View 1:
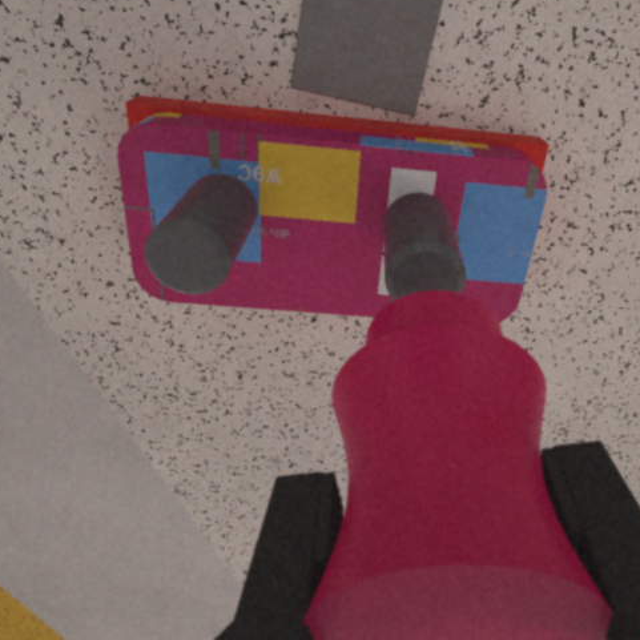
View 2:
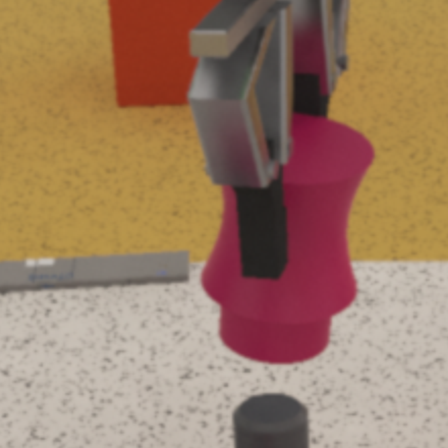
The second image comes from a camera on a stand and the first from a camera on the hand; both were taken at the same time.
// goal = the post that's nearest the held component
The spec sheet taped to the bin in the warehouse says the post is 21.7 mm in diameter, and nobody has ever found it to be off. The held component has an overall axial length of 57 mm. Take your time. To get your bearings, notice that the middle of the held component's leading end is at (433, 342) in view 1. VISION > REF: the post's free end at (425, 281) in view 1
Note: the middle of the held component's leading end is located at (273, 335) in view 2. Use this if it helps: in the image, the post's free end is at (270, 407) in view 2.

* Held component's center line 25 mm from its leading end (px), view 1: (441, 437)
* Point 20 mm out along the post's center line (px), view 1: (433, 325)
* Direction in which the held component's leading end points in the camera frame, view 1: [0.00, -0.58, 0.81]
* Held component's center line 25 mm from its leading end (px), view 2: (281, 255)
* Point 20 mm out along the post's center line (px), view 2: (267, 344)
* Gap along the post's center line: 23.4 mm
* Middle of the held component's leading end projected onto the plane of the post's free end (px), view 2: (277, 408)
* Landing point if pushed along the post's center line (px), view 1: (425, 288)
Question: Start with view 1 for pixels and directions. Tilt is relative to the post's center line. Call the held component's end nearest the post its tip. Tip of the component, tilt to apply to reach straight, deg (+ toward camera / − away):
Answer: -8°
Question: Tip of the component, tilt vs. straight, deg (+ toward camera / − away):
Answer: 8°
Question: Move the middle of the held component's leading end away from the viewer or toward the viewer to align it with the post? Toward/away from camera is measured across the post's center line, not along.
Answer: Toward
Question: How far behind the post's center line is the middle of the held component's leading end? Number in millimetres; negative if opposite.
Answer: +2.1
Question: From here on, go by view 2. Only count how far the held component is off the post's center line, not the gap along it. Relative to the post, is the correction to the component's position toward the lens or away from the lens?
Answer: Away from the lens
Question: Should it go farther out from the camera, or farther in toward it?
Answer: Farther out from the camera, 0.9 mm.
